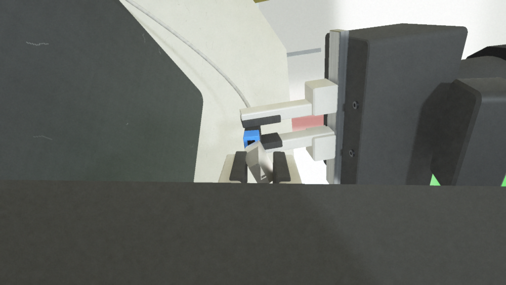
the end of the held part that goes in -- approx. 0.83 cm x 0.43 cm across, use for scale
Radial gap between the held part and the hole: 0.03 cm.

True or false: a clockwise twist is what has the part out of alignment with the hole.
False
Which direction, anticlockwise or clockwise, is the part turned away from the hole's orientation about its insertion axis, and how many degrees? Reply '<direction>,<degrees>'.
anticlockwise,24
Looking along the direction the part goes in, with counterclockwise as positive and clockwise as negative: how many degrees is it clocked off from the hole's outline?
24°
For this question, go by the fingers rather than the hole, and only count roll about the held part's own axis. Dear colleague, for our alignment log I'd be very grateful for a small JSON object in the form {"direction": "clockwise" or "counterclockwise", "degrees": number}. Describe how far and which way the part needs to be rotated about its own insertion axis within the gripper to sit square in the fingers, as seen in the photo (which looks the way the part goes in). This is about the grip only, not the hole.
{"direction": "clockwise", "degrees": 30}
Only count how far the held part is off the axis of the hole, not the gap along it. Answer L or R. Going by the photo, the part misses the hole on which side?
R
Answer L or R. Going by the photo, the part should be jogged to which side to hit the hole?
L
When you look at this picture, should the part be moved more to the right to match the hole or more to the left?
left
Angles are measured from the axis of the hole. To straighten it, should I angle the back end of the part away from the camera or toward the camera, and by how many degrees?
Away from the camera, 19 degrees
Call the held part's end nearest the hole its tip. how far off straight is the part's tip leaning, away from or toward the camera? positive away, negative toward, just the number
+19°
